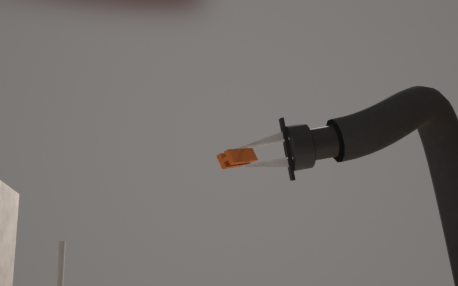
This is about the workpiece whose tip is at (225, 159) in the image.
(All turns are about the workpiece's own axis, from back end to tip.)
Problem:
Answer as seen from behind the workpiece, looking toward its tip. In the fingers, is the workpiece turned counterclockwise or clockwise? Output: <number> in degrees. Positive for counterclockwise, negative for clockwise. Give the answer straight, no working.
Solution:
-16.0

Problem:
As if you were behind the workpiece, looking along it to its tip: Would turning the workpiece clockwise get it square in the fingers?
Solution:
no
